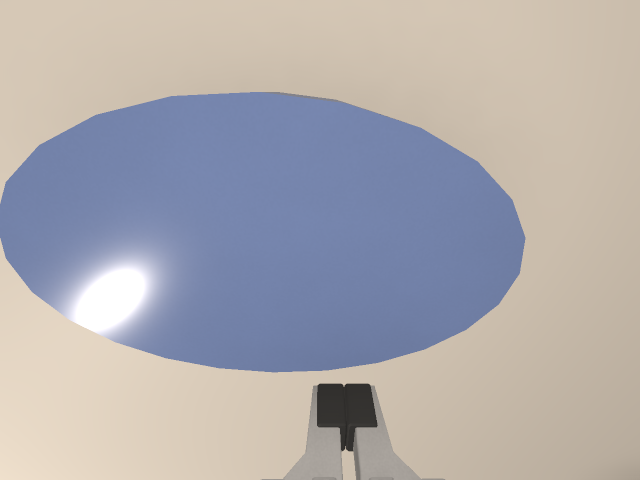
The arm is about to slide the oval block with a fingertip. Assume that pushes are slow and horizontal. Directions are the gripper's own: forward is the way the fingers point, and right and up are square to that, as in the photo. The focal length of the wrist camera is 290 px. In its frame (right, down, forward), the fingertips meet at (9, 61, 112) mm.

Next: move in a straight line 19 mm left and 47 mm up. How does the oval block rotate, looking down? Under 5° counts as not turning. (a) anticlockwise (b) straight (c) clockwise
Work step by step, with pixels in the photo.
The push goes from (343, 396) to (289, 299).
In the photo, it goes mostly up.
The center of mass is at (276, 237). Projected to the push's height, it's at (270, 257).
The push's line passes through the center of mass.
Pushing up, through the center of mass, slides it with almost no turn.
Answer: b

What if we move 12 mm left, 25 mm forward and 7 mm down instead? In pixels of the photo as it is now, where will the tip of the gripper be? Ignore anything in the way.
(313, 356)

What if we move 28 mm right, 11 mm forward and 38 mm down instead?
(396, 425)
